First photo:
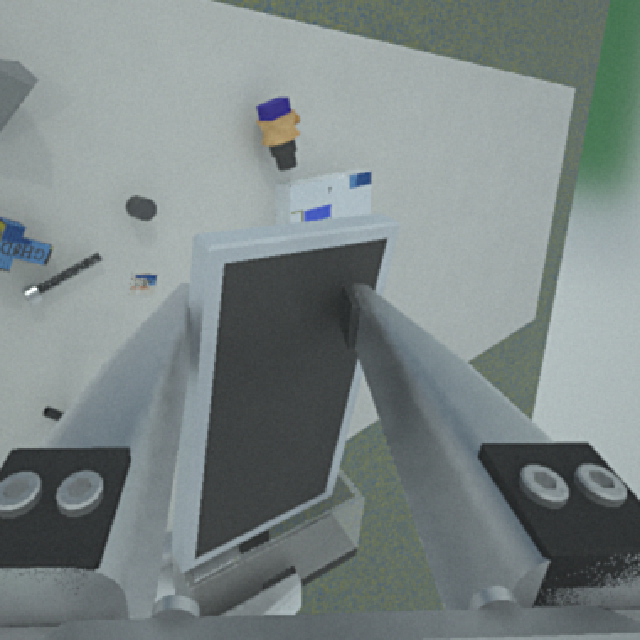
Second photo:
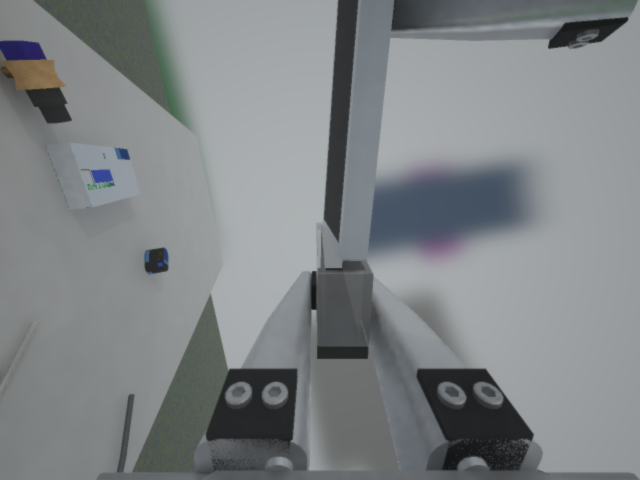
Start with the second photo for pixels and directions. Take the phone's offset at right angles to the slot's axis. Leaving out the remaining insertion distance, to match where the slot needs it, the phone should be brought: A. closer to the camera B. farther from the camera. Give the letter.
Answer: B
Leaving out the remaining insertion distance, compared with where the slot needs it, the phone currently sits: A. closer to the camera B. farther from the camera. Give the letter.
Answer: A
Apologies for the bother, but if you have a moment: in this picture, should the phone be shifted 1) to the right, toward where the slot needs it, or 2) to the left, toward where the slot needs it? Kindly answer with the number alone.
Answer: 2
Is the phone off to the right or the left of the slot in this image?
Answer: The right
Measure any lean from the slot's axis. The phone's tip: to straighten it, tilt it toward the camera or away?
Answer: Away, by 4.4°.
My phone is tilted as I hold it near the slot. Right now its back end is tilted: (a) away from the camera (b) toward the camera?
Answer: a
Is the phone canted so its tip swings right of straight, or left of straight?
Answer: Left
